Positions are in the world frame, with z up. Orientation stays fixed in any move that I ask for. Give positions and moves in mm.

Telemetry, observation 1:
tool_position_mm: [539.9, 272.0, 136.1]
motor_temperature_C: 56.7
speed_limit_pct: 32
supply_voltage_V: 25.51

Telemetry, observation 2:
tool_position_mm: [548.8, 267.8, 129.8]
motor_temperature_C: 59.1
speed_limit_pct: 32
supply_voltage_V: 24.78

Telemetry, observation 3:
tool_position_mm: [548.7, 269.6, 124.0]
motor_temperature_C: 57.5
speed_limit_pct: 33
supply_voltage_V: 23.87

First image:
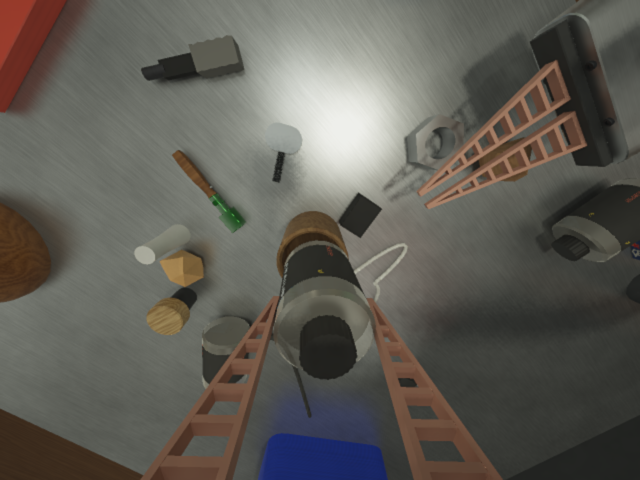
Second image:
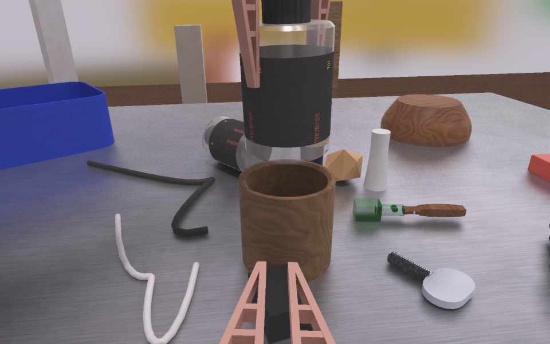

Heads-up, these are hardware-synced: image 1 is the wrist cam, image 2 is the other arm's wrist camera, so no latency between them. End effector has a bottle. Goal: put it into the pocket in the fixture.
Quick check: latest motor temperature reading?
57.5 C

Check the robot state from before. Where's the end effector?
[548.7, 269.6, 124.0]

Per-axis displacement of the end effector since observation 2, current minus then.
[-0.1, 1.8, -5.8]
